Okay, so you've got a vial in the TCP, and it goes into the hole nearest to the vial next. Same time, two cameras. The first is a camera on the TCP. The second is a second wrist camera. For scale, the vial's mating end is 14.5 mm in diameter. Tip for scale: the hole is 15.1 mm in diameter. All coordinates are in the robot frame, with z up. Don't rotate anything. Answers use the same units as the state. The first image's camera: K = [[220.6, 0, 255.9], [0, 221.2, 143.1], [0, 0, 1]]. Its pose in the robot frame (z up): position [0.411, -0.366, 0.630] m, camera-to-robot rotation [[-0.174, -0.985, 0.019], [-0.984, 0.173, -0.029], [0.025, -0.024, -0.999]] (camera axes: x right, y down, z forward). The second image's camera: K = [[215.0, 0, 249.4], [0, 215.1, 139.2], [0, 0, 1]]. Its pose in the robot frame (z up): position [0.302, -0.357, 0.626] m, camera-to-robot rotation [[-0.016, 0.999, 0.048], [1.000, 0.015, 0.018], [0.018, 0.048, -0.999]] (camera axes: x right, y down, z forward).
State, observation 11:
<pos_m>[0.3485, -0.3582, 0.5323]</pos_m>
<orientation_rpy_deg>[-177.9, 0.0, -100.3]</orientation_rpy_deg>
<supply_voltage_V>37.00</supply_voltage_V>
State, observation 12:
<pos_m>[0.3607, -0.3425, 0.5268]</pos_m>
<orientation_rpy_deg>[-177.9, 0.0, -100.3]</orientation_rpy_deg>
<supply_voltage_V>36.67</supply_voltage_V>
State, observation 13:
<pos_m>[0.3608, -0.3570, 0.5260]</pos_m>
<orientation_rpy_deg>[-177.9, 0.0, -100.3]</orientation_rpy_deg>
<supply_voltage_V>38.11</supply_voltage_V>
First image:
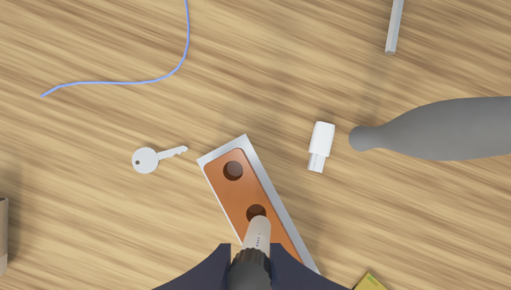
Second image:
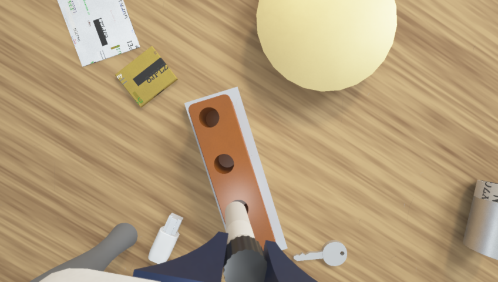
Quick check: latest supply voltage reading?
38.11 V

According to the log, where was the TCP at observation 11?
[0.3485, -0.3582, 0.5323]
